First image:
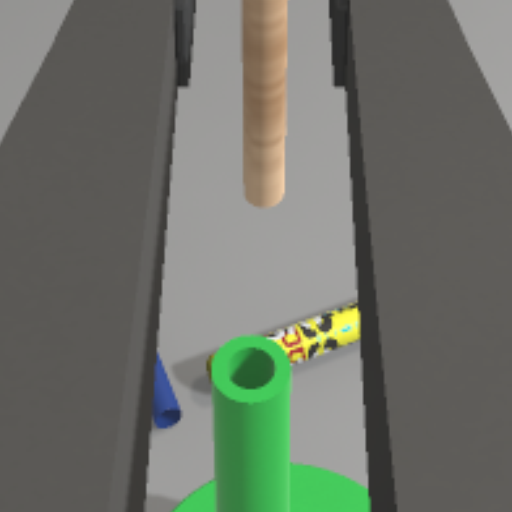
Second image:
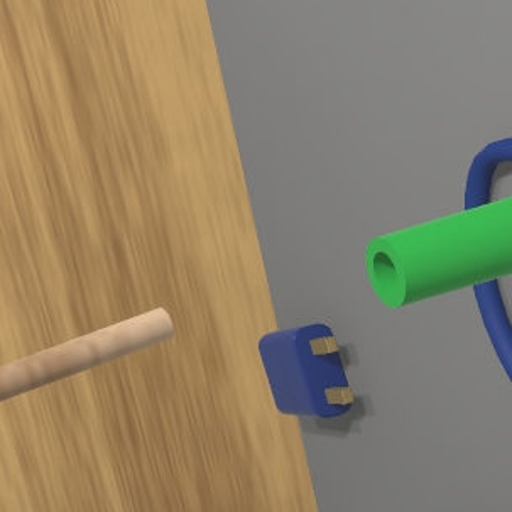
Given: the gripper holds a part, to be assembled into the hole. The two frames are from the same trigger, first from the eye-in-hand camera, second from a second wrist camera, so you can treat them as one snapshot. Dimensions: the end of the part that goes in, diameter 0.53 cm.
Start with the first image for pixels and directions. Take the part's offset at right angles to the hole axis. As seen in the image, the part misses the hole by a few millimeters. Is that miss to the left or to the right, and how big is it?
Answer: To the right, 2.0 mm

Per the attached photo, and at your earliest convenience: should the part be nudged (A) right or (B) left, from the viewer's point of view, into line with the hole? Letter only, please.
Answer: B

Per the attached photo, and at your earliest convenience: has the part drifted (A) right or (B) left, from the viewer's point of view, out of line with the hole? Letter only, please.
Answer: A

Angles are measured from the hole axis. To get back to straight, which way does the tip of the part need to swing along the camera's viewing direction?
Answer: Toward the camera

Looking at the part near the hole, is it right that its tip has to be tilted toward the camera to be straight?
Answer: Yes

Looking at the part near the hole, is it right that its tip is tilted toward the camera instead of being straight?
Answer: No

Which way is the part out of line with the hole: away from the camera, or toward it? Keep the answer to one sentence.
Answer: It is out of line away from the camera.
